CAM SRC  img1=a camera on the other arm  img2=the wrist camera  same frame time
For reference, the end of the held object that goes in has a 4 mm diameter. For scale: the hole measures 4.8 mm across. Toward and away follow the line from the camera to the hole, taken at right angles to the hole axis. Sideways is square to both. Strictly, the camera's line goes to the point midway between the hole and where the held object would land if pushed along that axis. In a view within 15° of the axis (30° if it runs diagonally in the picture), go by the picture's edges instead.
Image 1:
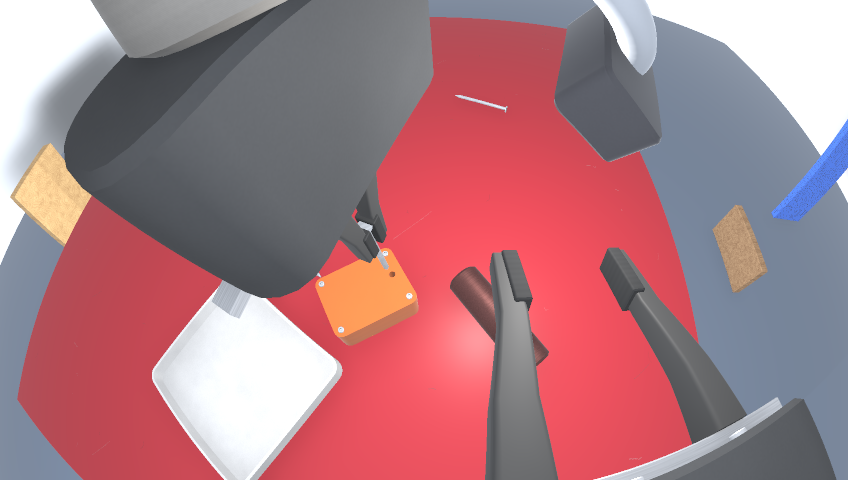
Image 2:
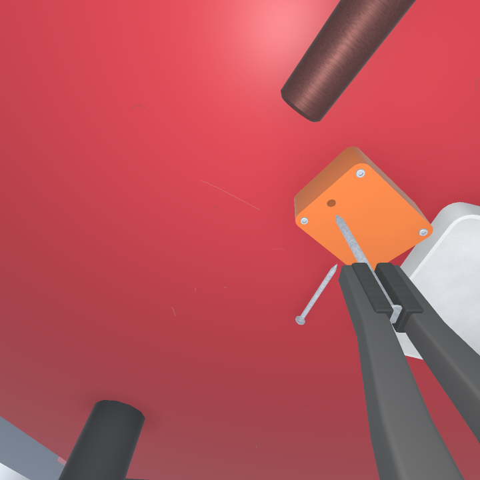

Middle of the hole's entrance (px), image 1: (392, 274)
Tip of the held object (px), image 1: (387, 269)
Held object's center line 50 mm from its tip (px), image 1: (372, 241)
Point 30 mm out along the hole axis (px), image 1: (386, 255)
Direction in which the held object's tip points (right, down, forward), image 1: [0.07, 0.44, 0.89]
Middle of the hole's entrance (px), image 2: (331, 203)
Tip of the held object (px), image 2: (336, 215)
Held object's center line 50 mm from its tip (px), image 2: (371, 276)
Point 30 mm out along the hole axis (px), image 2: (339, 232)
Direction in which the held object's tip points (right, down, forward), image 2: [0.00, -0.57, 0.82]
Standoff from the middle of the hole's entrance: 10.4 mm
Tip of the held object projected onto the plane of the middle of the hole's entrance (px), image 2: (334, 205)
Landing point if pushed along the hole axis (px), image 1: (389, 275)

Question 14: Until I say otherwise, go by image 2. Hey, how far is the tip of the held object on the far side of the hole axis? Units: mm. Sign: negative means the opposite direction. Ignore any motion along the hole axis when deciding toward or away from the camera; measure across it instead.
2.0

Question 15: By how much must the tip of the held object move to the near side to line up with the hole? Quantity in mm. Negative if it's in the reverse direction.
2.0

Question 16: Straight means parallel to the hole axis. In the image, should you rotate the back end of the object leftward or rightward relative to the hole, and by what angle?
Leftward, 8°

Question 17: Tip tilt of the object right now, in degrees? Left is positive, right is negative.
+8°
